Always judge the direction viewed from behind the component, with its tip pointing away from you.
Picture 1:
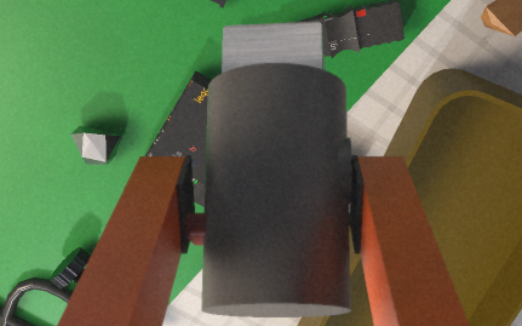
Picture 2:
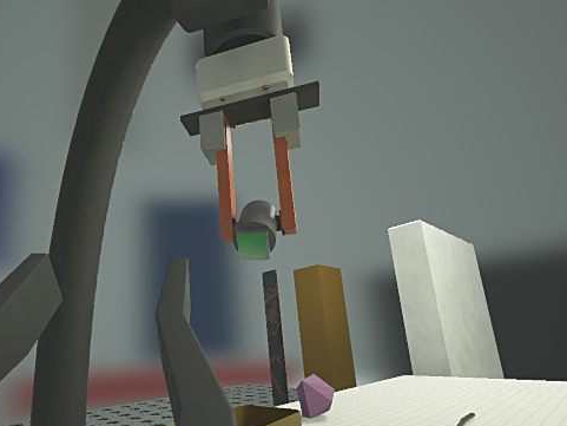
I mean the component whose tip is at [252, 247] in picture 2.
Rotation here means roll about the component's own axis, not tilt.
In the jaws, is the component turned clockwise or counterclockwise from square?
counterclockwise

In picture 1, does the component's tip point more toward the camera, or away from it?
away

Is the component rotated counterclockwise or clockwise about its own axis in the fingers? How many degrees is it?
5° counterclockwise
